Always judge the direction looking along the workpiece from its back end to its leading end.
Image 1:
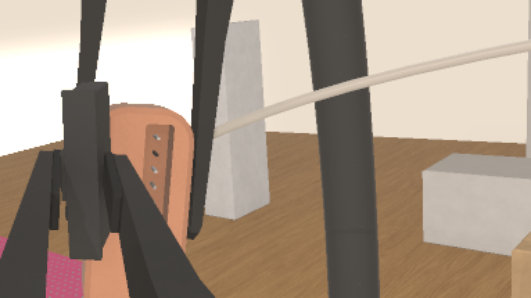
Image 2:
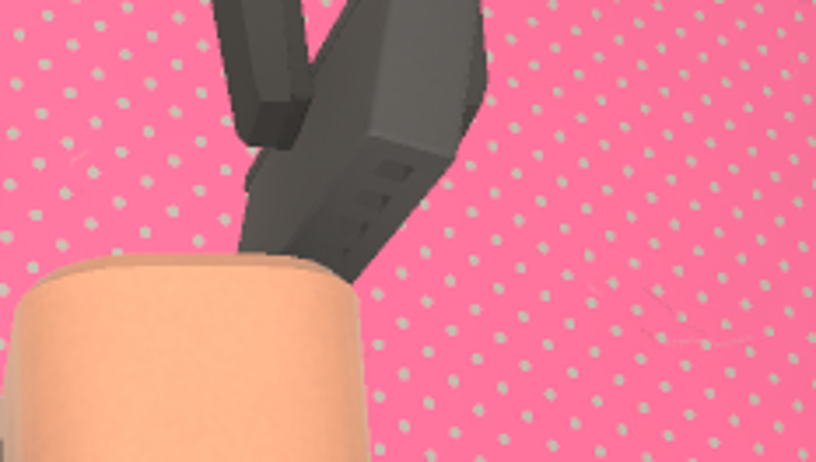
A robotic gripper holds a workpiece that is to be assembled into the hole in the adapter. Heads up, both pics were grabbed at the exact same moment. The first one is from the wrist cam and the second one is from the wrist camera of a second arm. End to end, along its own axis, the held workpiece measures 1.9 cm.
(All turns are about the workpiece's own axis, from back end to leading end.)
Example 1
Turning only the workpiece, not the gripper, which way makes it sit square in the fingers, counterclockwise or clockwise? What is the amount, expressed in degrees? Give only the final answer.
clockwise, 6°
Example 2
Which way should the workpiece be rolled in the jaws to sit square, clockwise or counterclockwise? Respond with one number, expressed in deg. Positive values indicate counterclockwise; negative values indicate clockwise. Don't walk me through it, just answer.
-6
